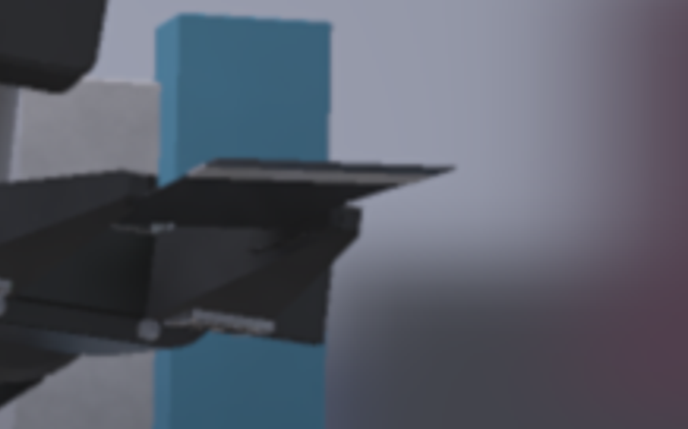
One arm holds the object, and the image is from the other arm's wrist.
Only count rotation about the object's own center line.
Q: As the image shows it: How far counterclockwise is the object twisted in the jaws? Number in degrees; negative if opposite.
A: +7
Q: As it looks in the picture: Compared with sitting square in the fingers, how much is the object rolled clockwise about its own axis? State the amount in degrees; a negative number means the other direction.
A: -7
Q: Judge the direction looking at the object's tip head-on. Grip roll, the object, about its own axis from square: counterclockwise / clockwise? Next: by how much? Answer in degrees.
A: counterclockwise, 7°
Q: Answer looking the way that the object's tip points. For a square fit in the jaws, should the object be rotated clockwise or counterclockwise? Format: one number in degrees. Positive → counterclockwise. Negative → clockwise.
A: +7
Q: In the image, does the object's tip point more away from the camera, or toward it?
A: toward
